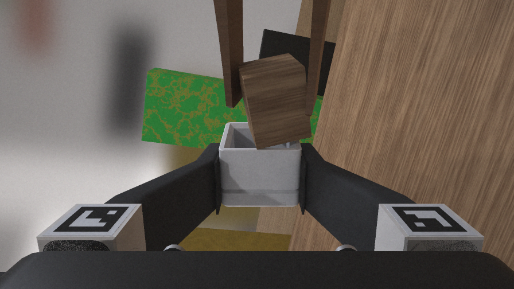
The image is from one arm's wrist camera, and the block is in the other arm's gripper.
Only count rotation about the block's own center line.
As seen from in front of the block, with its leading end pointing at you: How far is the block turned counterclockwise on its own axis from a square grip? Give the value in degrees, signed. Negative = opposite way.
-25.0

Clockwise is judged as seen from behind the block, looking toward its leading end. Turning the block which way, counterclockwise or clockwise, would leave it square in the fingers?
clockwise

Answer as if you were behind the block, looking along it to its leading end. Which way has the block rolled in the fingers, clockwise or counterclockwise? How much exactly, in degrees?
counterclockwise, 25.0 degrees

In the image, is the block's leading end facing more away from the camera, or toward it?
away

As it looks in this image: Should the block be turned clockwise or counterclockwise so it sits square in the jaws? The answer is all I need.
clockwise
